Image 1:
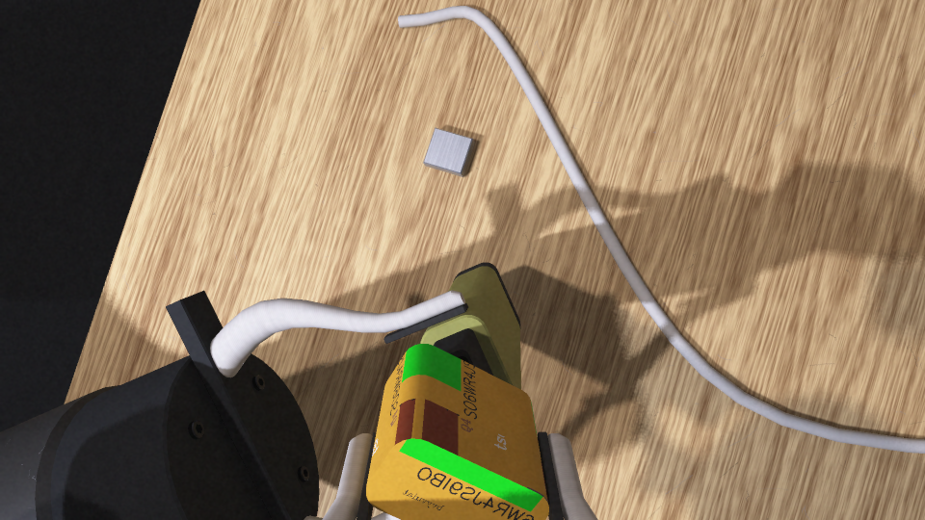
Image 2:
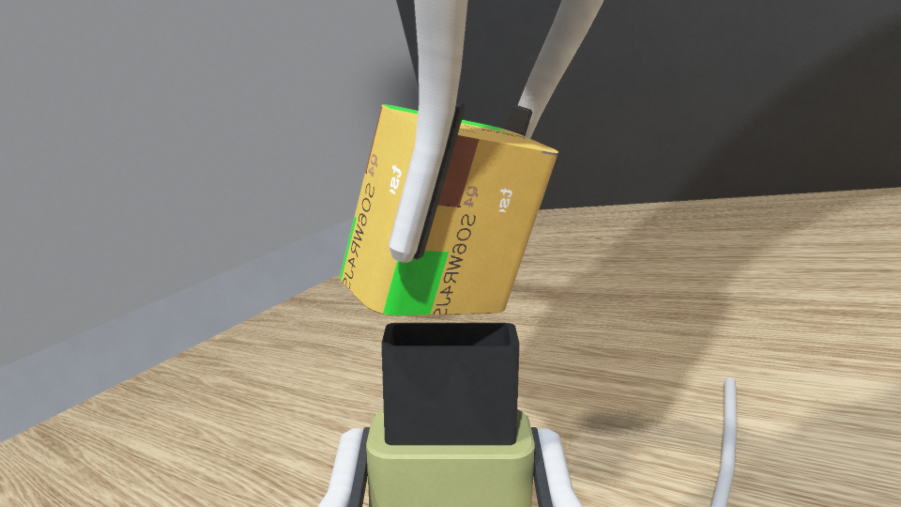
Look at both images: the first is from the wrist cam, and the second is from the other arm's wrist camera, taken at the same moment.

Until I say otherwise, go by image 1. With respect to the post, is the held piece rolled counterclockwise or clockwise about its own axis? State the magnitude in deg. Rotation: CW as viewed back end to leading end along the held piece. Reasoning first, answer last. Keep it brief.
Across its leading end, its midline runs from (396,366) to (518,426)
Matched to the post, that would run from (427,340) to (487,448)
So it's rolled about 35° counterclockwise
=> 35 deg counterclockwise

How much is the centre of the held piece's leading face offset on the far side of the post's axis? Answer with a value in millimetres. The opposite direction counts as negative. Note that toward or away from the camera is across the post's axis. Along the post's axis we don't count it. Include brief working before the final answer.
Image 1: leading end at (458,396), post at (465,405)
Image 2: leading end at (425,293), post at (450,334)
Let g be the gap along the axis, d the offset away from image 1's camera, and s the offset to the right in image 1
s ≈ -1.9 mm
In image 1 it looks -1.5 mm out along the axis: 0.36 g + 0.93 d + 0.02 s = -1.5
In image 2 it looks 7.9 mm out along the axis: 0.91 g - 0.24 d + 0.32 s = 7.9
Solving: g = 8.1 mm, d = -4.7 mm
=> -4.7

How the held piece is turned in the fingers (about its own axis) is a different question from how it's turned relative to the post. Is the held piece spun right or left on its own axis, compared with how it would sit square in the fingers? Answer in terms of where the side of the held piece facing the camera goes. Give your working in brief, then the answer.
Across its leading end, its midline runs from (396,366) to (518,426)
Square in the fingers, that would run from (387,396) to (529,396)
So it's rolled about 30° right
=> right

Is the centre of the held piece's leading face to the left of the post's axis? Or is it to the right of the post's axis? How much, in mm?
1.9 mm left

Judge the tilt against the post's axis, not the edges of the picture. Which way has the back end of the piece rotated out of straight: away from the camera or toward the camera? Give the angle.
Away from the camera, 14°

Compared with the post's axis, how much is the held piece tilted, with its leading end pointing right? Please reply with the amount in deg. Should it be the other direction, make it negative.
-8

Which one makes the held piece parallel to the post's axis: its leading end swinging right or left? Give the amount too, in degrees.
8 deg right
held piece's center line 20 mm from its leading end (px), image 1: (458,455)
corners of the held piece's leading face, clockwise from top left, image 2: (331,272), (464,274), (514,313), (374,317)
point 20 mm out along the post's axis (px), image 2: (450,234)
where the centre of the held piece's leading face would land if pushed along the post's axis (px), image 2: (425,331)
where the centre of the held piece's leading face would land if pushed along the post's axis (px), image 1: (461,385)

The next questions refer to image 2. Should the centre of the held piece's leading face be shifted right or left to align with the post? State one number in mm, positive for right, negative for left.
4.8

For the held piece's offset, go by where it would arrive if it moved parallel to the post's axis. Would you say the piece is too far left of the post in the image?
Yes
